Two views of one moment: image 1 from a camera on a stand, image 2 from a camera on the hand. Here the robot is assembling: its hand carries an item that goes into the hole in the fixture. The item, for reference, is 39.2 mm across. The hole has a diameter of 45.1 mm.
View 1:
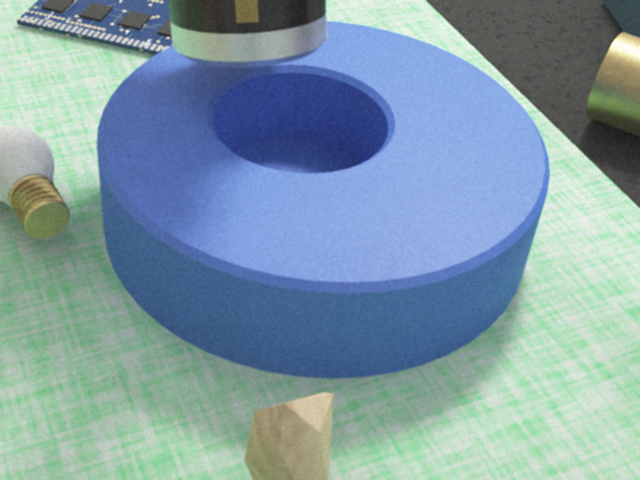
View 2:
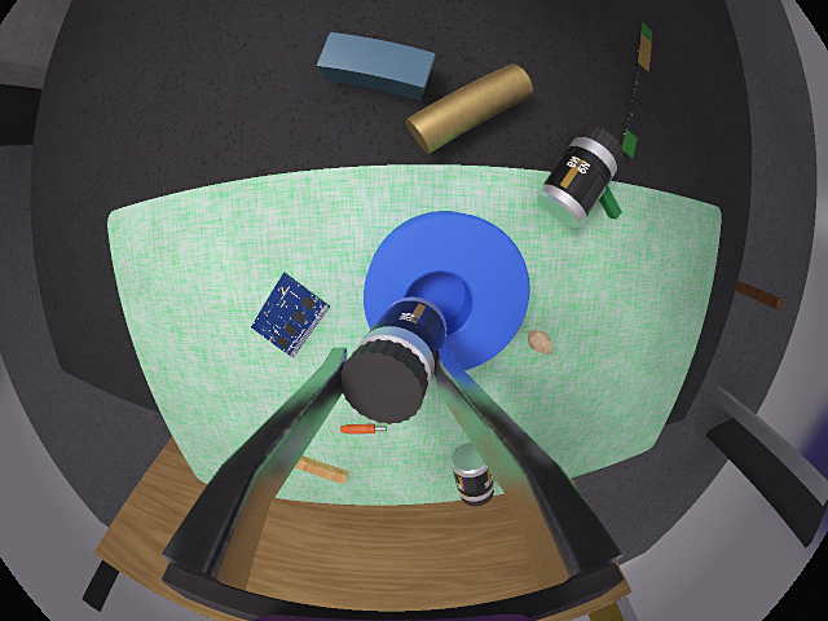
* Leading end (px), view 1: (250, 47)
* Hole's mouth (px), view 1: (301, 115)
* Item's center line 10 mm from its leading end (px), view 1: (248, 8)
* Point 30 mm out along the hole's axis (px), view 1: (310, 9)
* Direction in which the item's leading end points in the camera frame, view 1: [0.04, 0.90, 0.44]
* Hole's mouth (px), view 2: (439, 306)
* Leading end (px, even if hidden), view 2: (415, 326)
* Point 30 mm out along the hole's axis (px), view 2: (446, 325)
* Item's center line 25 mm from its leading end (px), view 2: (405, 344)
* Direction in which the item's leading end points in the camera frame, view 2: [0.25, -0.29, 0.93]
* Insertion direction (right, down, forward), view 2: [-0.04, -0.30, 0.95]
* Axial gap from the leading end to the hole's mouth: 11.8 mm
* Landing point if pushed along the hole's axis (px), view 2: (414, 318)
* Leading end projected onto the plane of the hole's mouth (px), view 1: (249, 86)

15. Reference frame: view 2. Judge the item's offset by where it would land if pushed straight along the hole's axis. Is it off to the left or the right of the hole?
left

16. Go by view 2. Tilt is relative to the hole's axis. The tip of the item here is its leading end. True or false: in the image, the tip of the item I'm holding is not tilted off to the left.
True

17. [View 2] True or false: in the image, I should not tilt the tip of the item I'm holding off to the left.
False

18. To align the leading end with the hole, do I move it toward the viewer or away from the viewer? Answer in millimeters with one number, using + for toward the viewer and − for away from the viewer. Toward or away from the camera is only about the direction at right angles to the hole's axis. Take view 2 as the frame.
3.4

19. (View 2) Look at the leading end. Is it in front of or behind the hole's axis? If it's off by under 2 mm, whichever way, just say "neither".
Behind
